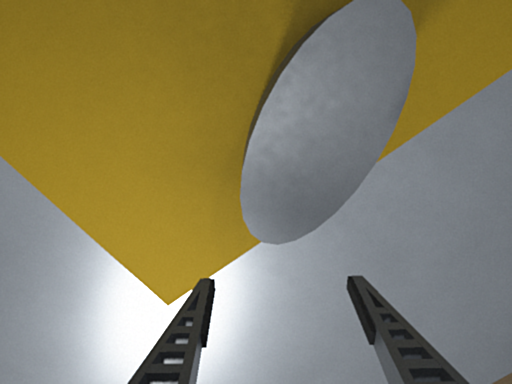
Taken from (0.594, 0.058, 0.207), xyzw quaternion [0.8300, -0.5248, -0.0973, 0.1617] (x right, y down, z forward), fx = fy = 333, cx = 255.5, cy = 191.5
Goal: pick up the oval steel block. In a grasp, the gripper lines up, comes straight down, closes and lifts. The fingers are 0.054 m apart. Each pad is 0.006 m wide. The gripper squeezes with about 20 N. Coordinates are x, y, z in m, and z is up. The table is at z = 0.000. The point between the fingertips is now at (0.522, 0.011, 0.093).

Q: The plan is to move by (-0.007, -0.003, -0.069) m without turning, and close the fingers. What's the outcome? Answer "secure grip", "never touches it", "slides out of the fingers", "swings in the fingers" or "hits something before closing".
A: slides out of the fingers

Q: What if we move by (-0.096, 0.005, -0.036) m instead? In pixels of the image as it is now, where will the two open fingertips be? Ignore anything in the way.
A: (151, 363) and (241, 361)

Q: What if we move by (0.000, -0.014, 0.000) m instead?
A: (245, 295) and (374, 293)

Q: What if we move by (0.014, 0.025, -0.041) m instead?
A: (189, 194) and (297, 192)
